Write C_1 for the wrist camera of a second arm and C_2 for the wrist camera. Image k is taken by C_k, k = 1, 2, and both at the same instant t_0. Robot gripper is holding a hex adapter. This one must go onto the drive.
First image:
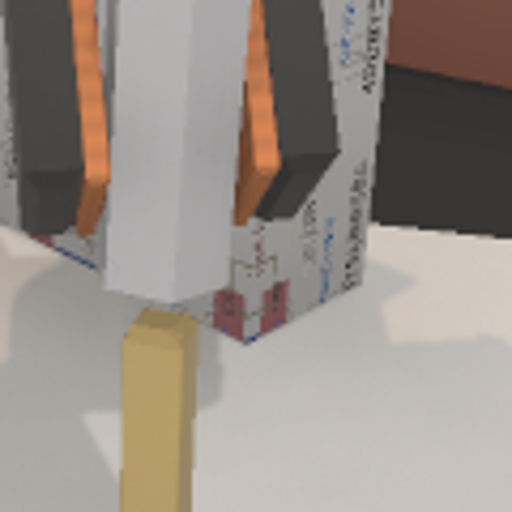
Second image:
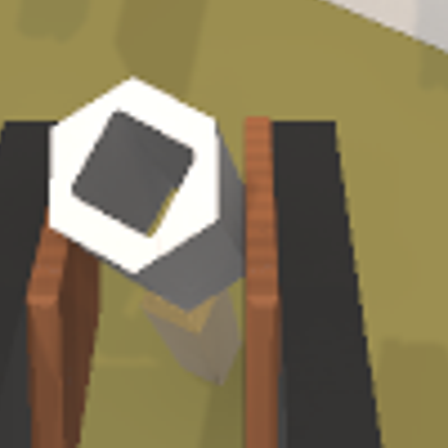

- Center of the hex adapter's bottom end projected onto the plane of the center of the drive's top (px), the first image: (158, 338)
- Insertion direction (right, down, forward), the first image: [-0.02, 0.88, 0.48]

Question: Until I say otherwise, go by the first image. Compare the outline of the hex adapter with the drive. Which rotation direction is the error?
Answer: Clockwise

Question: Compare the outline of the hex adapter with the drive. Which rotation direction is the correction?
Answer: Counterclockwise

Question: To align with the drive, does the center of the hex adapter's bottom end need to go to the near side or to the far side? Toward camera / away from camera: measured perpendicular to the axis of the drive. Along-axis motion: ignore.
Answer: Far side

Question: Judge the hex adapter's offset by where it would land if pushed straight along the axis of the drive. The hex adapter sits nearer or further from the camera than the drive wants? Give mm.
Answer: Nearer, 3.6 mm.

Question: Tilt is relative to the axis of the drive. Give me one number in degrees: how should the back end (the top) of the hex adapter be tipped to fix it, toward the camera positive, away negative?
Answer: +4°
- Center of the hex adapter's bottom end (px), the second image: (187, 236)

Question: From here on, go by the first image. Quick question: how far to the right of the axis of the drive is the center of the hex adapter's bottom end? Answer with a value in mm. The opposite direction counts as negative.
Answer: -0.3
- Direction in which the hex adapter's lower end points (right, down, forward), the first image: [-0.05, 0.90, 0.43]
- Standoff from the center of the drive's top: 6.9 mm
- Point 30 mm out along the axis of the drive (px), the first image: (169, 31)
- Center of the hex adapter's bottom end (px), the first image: (159, 275)
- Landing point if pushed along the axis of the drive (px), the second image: (191, 249)
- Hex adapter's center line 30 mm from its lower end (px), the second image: (144, 185)

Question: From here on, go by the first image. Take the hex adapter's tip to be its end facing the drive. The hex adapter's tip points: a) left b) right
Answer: a

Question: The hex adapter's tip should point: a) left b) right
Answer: b
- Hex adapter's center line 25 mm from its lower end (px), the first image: (176, 19)
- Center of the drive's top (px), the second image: (182, 287)
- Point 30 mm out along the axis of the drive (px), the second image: (157, 229)
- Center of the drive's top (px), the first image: (161, 319)
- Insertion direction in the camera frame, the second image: [0.04, 0.42, 0.90]
